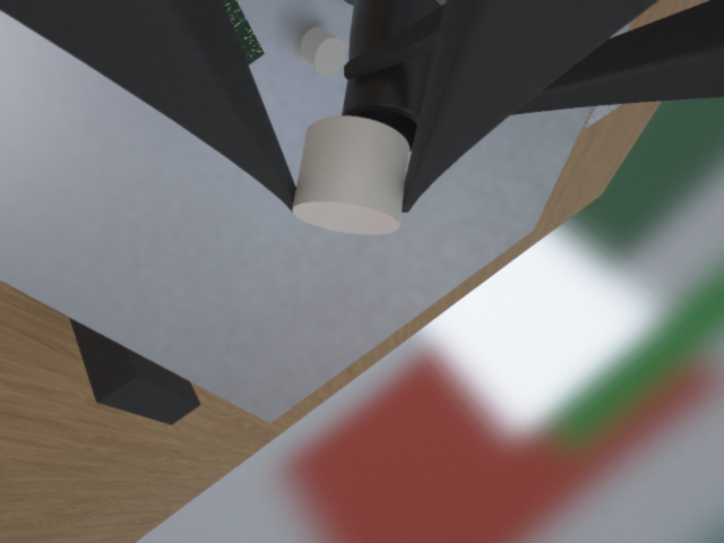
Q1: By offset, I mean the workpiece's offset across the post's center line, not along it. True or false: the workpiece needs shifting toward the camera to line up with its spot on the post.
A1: False

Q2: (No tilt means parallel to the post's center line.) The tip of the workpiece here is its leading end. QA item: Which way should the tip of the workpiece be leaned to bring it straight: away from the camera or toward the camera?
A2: The tip should be leaned 2° away from the camera.

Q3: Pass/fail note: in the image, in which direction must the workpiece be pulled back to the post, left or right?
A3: Right

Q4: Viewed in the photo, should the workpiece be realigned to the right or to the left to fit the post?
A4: Right

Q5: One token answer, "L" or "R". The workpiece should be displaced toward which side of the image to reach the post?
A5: R
